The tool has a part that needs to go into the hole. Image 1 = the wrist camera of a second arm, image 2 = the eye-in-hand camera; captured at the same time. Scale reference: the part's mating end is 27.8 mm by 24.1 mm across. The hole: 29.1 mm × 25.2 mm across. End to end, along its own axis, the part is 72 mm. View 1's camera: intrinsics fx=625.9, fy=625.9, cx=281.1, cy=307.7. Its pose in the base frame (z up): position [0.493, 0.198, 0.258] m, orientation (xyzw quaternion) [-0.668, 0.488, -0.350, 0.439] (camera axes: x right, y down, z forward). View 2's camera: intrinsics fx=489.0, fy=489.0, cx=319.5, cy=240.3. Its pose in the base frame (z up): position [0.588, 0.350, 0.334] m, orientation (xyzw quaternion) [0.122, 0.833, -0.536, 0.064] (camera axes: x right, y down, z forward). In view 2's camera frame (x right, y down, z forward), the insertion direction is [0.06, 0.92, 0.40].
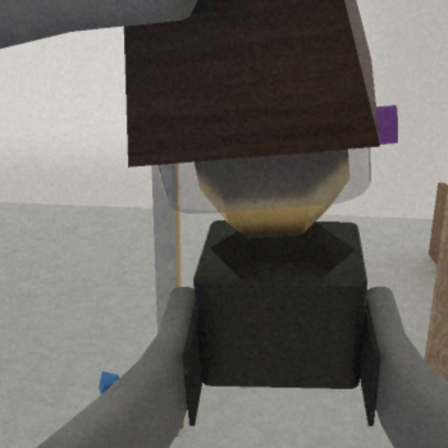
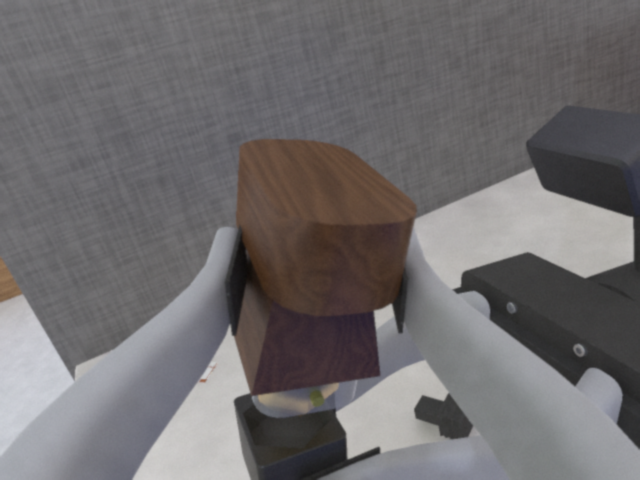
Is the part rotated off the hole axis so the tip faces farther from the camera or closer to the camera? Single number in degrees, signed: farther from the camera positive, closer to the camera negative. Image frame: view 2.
5
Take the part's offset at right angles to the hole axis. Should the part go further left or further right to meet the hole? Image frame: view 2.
left
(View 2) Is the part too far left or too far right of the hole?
right
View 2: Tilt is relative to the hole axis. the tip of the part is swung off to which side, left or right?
left
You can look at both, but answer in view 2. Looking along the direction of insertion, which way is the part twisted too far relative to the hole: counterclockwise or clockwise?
clockwise
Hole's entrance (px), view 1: [282, 248]
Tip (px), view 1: [278, 211]
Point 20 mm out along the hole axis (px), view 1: [282, 150]
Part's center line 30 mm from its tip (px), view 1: [253, 49]
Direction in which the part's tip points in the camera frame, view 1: [0.13, 0.76, 0.64]
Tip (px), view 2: [291, 392]
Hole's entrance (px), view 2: [286, 415]
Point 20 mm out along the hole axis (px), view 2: [281, 364]
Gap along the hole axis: 8.9 mm
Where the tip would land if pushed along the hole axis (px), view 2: [293, 414]
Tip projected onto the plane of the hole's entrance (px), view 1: [278, 253]
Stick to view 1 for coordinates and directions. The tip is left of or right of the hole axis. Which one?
Left
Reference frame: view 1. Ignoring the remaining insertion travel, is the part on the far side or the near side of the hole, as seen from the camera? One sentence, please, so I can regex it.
It is on the near side.
